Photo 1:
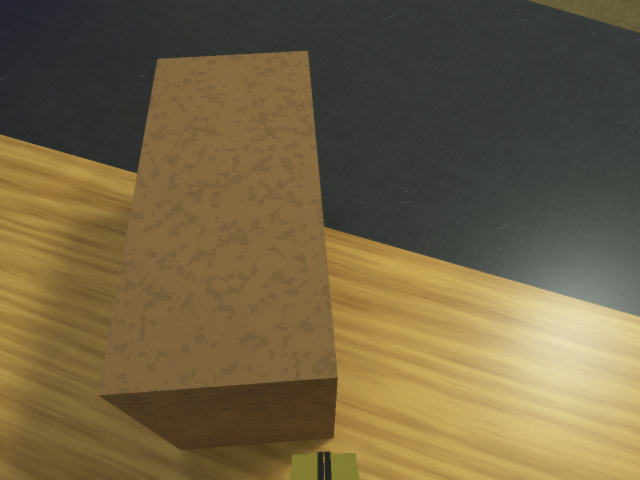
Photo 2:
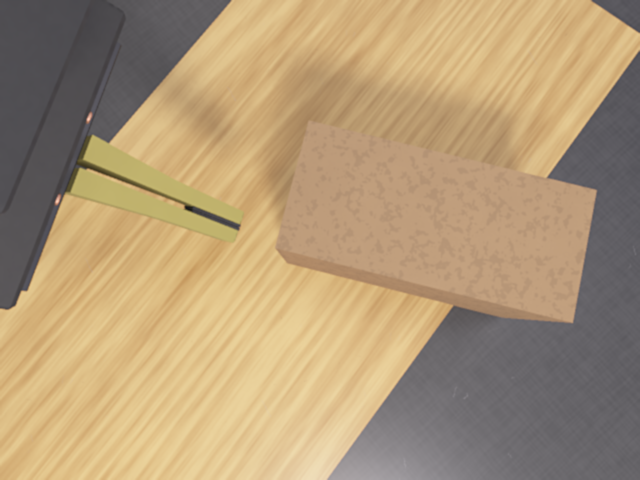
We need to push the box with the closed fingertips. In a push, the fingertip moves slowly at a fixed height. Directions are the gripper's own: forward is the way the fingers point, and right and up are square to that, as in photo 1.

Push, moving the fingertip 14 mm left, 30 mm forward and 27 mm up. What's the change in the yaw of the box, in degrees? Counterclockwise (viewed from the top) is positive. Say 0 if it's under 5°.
0

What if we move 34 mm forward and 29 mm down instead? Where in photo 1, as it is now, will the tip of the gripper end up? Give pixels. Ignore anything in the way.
(324, 466)

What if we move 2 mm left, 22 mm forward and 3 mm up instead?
(317, 410)
